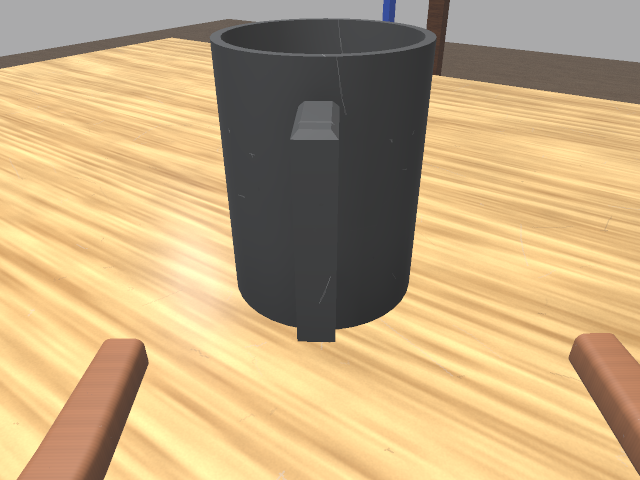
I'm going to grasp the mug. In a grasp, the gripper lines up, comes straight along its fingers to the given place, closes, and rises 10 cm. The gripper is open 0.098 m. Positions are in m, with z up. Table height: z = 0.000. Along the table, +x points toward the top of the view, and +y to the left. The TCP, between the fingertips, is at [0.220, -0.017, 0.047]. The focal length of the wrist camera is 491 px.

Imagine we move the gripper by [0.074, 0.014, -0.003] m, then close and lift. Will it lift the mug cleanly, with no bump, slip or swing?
Yes.
